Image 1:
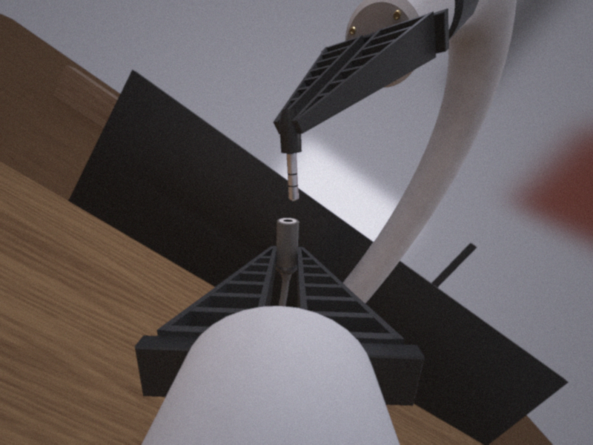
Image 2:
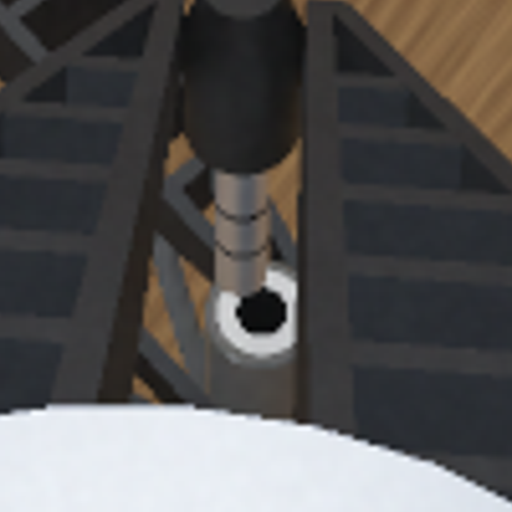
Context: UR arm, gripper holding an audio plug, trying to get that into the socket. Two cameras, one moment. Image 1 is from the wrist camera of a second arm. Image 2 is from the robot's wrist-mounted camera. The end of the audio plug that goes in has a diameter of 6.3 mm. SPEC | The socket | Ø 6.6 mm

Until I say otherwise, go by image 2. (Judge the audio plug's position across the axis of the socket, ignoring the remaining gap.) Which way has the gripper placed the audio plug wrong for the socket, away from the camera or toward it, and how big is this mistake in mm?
Toward the camera, 2.0 mm.
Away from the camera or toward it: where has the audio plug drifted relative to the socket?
Toward it
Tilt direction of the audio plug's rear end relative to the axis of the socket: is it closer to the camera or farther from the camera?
Farther
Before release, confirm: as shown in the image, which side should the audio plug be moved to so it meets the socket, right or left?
Right
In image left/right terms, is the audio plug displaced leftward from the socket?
Yes
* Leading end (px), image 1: x=293, y=199
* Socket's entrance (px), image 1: x=288, y=220
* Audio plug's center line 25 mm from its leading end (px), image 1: x=291, y=160
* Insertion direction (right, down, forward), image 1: [-0.04, 0.96, 0.29]
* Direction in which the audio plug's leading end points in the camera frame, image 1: [0.05, 0.92, 0.39]
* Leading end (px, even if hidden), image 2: x=241, y=277
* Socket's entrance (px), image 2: x=261, y=311
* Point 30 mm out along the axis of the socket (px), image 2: x=268, y=206
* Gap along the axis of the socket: 14.7 mm
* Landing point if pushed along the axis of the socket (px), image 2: x=239, y=325
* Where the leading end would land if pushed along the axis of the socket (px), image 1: x=293, y=221
